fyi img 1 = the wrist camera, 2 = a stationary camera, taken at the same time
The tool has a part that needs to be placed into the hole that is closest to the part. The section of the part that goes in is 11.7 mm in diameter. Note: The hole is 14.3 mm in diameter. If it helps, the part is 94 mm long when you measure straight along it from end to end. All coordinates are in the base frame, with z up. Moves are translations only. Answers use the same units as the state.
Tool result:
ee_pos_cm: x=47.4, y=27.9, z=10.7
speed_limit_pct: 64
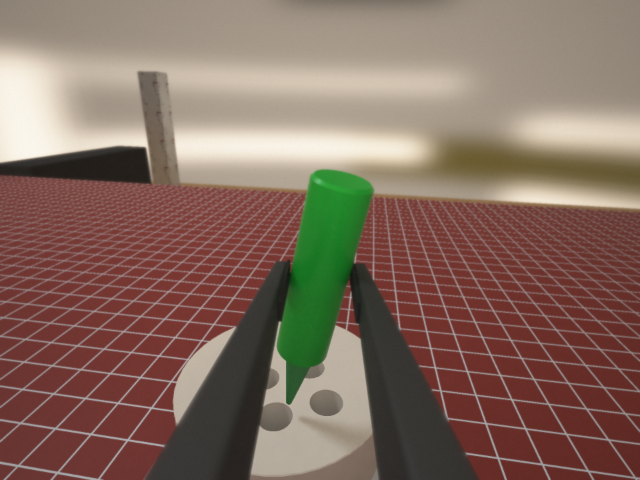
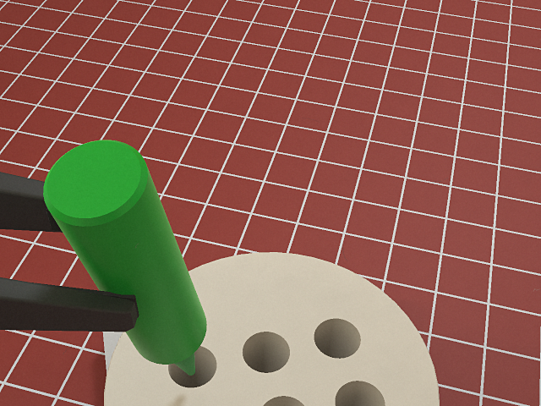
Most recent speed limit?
64%
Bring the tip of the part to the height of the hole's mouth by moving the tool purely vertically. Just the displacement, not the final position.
x=0.0, y=0.0, z=-0.6
